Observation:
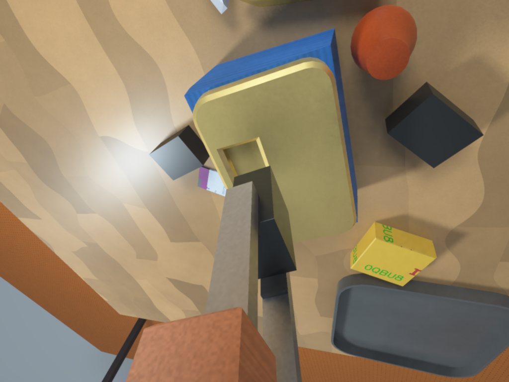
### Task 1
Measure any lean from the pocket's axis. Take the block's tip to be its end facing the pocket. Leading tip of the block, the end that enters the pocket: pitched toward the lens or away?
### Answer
Away

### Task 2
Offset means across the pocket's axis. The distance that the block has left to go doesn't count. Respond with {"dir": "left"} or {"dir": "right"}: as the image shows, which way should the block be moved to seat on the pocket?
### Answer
{"dir": "left"}

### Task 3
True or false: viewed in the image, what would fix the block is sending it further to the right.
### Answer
False

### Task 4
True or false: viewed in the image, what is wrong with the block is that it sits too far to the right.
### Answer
True

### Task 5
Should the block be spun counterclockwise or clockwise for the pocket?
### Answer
Clockwise
